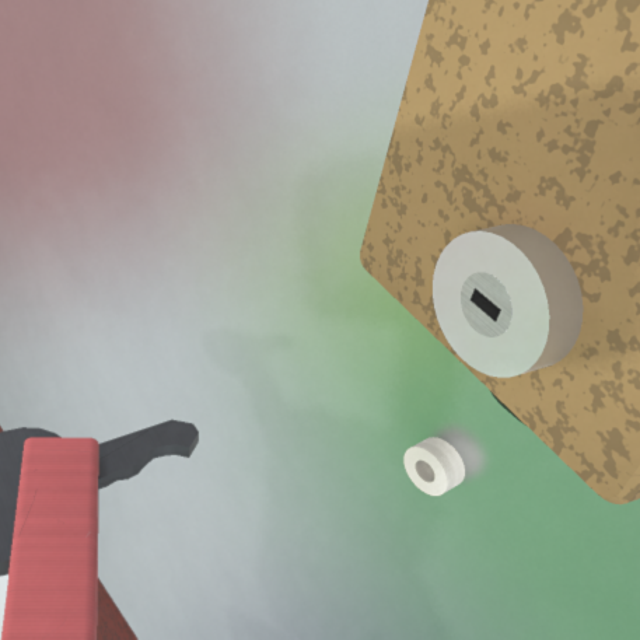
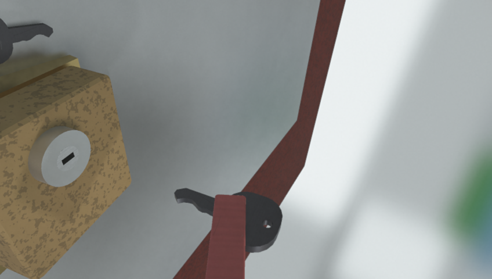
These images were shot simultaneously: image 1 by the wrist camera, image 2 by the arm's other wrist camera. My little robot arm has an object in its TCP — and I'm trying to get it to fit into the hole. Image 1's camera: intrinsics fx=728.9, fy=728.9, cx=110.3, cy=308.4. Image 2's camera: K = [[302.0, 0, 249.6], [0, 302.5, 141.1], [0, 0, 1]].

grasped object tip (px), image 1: (196, 433)
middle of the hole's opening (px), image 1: (485, 304)
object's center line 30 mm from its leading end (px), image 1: (30, 490)
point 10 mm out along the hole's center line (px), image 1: (442, 315)
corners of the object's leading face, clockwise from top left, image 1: (193, 423), (199, 432), (198, 442), (193, 434)
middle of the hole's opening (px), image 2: (68, 158)
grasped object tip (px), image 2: (175, 193)
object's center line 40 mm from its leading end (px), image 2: (265, 225)
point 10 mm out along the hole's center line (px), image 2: (85, 164)
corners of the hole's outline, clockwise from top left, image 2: (61, 160), (73, 151), (74, 156), (63, 165)
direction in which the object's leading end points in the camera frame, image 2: [-0.93, -0.26, 0.26]
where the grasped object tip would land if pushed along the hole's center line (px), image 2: (54, 151)
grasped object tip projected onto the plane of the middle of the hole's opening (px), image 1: (489, 352)
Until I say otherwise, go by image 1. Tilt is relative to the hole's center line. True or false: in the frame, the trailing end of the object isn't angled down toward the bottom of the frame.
False
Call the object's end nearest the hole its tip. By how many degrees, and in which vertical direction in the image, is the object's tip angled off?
3° up
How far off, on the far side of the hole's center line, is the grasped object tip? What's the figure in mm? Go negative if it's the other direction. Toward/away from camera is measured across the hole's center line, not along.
3.1
